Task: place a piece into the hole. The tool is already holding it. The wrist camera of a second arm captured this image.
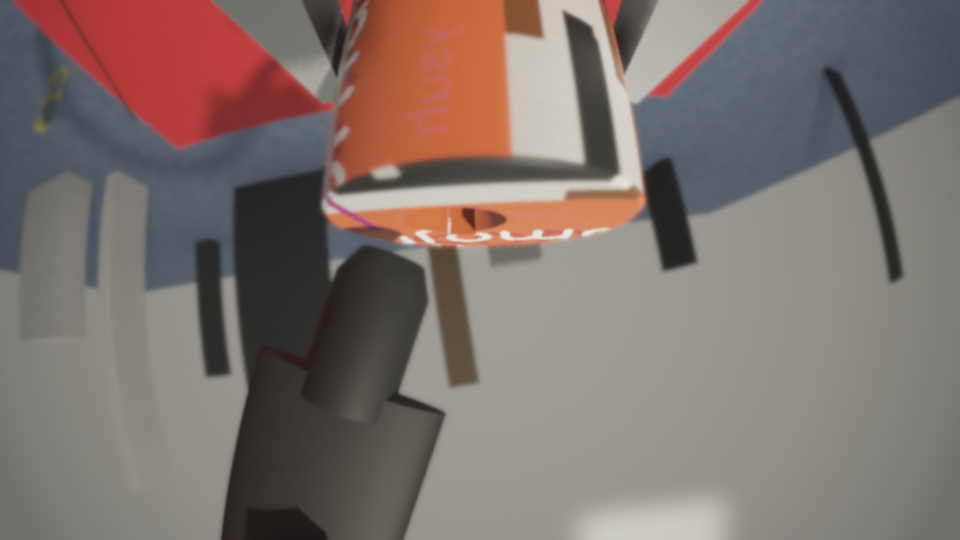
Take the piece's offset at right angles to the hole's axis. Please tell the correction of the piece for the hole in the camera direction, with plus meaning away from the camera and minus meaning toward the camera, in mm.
-3.1 mm
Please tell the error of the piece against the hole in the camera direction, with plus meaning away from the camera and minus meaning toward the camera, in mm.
+3.1 mm
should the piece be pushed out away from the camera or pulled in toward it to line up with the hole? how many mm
pulled in toward the camera, 3.1 mm
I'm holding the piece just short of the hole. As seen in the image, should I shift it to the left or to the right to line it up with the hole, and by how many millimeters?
To the right, 7.6 mm
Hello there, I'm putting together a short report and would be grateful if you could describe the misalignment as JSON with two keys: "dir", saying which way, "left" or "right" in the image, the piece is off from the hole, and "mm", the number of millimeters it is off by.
{"dir": "left", "mm": 7.6}
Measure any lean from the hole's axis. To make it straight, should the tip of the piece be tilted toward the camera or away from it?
The tip should be tilted 3.2° toward the camera.
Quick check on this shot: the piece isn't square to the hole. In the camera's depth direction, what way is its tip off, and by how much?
Away from the camera, 3.2°
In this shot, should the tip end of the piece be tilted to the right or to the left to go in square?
It should be tilted to the left.
